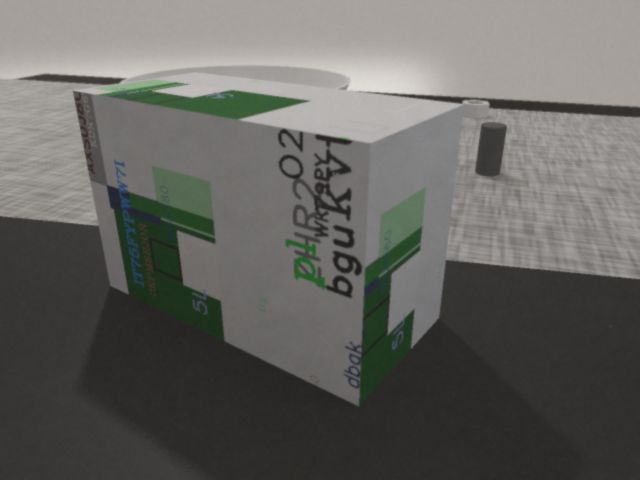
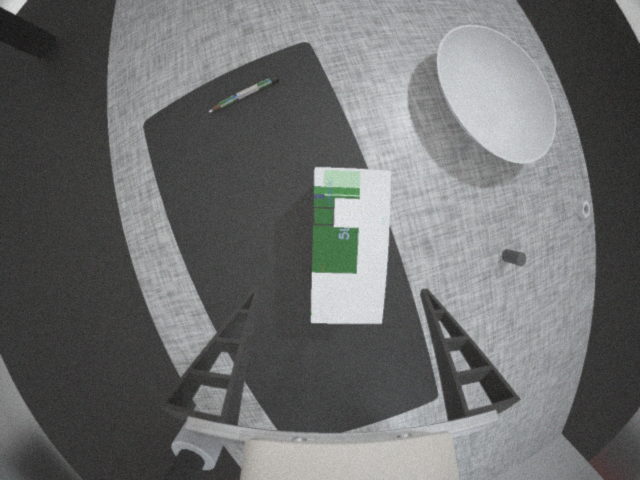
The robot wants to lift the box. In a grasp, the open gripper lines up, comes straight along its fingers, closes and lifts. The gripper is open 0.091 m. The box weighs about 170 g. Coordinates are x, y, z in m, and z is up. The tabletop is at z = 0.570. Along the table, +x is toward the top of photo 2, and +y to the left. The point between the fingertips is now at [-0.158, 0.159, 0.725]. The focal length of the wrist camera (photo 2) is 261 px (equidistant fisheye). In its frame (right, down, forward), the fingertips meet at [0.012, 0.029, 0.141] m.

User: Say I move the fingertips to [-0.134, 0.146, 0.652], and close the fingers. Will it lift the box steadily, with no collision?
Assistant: Yes
